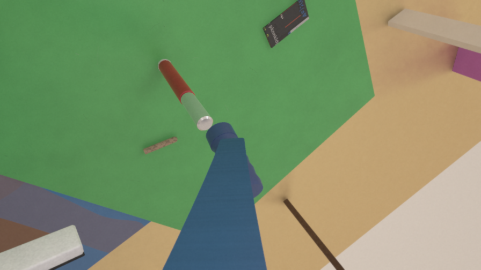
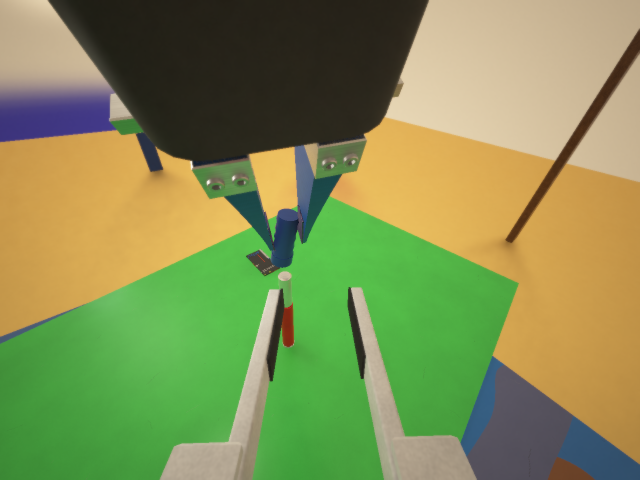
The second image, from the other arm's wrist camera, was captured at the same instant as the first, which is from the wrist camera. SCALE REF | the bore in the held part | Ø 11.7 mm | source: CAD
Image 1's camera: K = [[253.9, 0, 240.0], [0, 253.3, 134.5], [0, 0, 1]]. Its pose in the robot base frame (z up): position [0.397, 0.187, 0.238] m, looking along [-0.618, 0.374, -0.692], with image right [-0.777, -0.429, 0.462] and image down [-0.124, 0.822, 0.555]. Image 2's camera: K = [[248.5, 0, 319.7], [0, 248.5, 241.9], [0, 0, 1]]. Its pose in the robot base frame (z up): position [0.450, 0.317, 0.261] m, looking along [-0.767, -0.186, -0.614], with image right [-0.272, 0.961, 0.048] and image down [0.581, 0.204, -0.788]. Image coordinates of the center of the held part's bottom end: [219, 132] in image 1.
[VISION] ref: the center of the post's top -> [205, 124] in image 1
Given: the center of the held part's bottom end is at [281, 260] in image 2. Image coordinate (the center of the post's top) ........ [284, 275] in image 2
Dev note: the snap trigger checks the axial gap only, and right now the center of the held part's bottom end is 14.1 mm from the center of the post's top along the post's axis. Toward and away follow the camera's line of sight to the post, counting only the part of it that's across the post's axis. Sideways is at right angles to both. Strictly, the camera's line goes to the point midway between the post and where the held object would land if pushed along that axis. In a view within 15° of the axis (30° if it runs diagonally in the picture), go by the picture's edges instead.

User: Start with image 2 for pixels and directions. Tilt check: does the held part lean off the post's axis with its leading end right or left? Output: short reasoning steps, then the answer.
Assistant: Leading end at [281, 260]
30 mm back along its center line: [285, 232]
If it were straight, that would be at [279, 230]
The difference has a component of 6.2 px right
At about 1.34 px/mm, that's 6.2 / 1.34 = 4.6 mm
Its tail end leans asin(4.6 / 30) = 9° that way, so its leading end points left
=> left

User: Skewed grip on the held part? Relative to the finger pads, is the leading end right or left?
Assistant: left

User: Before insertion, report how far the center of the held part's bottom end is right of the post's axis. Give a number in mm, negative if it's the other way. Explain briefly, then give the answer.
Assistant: Leading end at [281, 260], post at [284, 275]
Gap along the axis ≈ 14.1 mm
Pushed straight on, it lands at [282, 272]
Its miss has a component of 2.4 px left
Scale that way ≈ 1.18 px/mm
Offset = 2.4 / 1.18 = 2.0 mm
=> -2.0

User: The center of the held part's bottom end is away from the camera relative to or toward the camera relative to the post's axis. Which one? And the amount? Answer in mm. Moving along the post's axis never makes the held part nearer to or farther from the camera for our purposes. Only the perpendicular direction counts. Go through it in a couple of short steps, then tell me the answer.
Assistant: Image 2: leading end at [281, 260], post at [284, 275]
Image 1: leading end at [219, 132], post at [205, 124]
Let g be the gap along the axis, d the offset away from image 2's camera, and s the offset to the right in image 2
s ≈ -2.0 mm
In image 2 it looks 12.4 mm out along the axis: 0.7 g + 0.71 d = 12.4
In image 1 it looks 4.0 mm across the axis (right is positive): 0.89 d - 0.45 s = 4.0
Solving: g = 14.2 mm, d = 3.5 mm
=> away, 3.5 mm

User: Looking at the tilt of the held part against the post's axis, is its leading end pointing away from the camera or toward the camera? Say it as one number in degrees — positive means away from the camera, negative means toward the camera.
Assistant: 4
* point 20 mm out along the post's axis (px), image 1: [217, 141]
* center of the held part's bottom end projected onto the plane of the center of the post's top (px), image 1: [210, 120]

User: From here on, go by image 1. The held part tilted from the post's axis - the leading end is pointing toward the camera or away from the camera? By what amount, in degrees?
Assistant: toward, 6 degrees

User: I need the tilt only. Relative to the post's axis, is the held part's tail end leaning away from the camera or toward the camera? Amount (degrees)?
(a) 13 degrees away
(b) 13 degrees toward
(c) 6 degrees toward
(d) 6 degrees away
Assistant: d

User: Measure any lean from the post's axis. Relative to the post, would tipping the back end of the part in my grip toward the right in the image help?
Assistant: Yes

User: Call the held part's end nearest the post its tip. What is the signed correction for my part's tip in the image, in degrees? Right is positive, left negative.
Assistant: -7°
